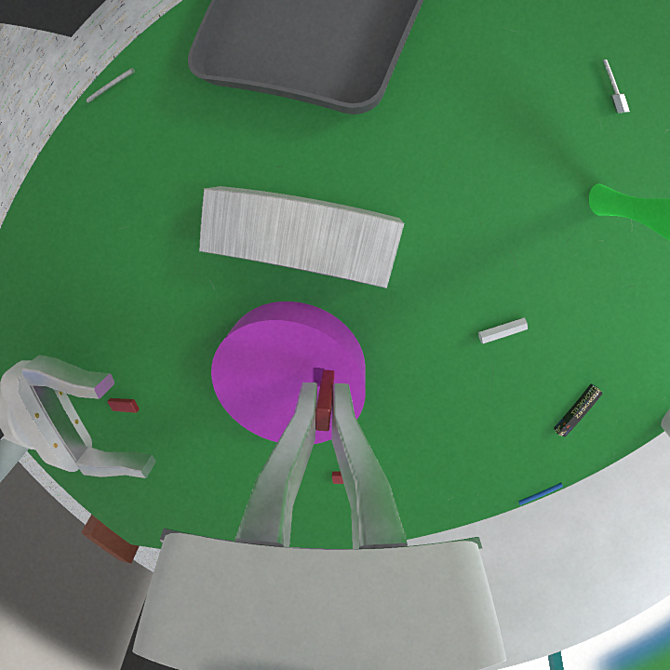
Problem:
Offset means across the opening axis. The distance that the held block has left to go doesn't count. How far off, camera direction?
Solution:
8.2 mm too close to the camera.
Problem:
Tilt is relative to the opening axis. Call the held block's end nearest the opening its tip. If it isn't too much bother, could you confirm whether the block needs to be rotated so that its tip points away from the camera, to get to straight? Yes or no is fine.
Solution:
No
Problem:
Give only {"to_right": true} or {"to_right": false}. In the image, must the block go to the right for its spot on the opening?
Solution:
{"to_right": false}
